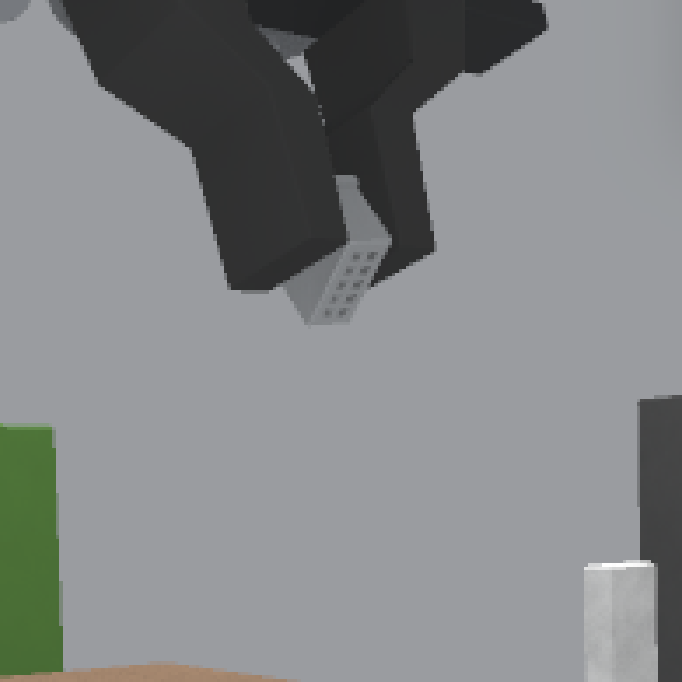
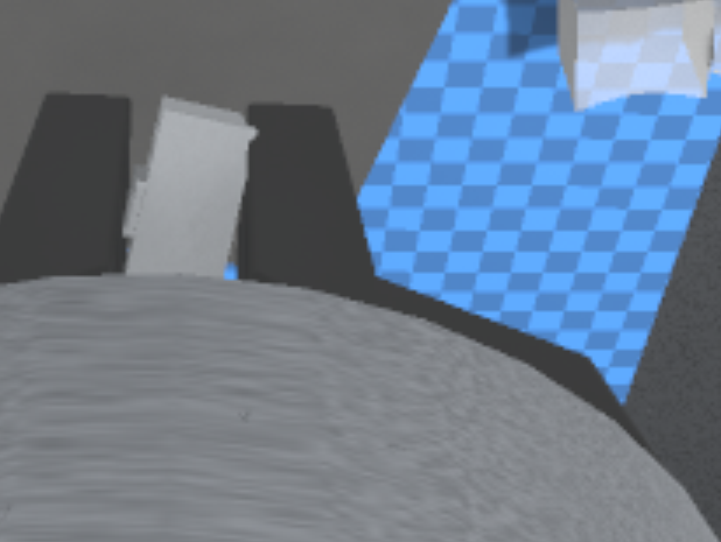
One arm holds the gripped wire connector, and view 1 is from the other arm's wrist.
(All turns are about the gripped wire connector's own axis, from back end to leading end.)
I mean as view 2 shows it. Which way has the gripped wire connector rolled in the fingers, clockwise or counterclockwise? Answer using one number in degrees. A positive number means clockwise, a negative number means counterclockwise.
+10
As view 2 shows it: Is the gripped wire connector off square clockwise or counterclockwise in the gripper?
clockwise
